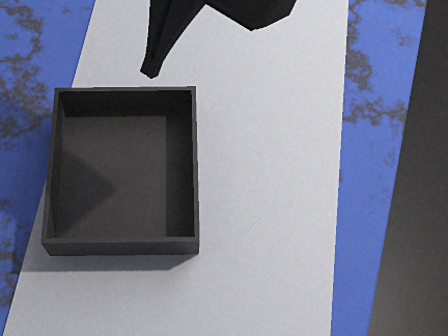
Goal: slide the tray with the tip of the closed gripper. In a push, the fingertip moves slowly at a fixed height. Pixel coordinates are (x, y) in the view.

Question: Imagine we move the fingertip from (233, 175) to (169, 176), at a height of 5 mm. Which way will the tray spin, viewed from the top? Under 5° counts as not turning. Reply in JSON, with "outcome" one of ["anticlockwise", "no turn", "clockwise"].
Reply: {"outcome": "no turn"}
